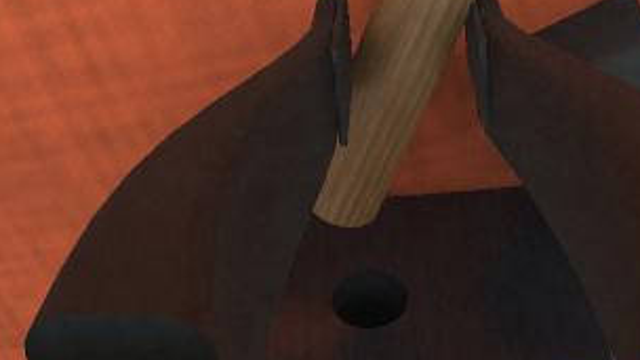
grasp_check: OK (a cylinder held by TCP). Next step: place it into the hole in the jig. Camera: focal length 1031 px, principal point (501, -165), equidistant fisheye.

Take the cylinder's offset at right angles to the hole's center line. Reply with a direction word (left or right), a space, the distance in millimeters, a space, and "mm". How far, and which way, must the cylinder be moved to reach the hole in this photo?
right 2.1 mm
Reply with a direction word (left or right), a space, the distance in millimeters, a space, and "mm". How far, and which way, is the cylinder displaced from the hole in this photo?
left 2.1 mm
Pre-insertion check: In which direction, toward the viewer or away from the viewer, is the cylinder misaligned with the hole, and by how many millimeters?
Away from the viewer, 4.8 mm
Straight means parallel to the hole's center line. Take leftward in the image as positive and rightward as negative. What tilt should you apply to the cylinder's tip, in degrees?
-22°
